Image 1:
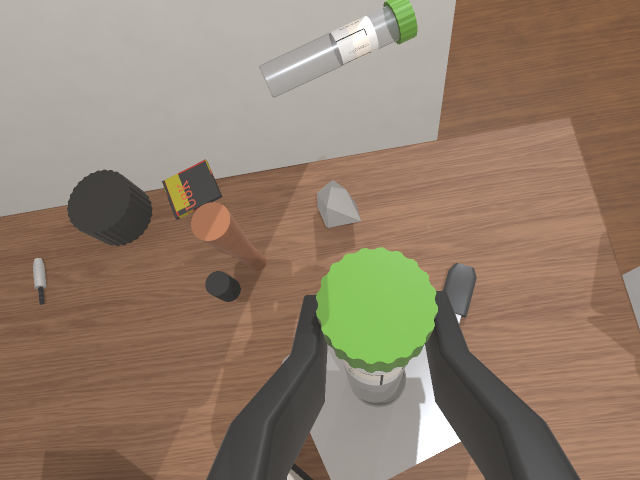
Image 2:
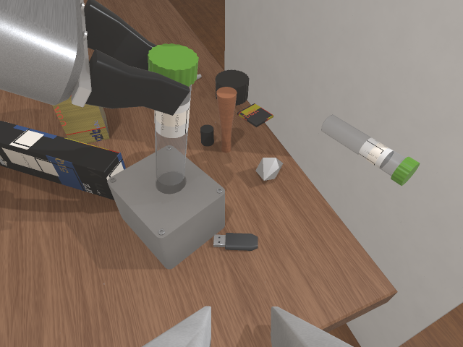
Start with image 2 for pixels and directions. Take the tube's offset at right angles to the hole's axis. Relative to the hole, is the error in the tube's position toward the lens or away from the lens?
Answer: Away from the lens

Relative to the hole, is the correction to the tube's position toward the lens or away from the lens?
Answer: Toward the lens

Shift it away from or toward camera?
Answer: Toward

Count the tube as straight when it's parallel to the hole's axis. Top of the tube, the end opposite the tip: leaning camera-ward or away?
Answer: Camera-ward

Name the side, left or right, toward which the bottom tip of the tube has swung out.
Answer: left

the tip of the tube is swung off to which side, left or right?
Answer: left

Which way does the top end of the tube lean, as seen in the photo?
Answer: Right
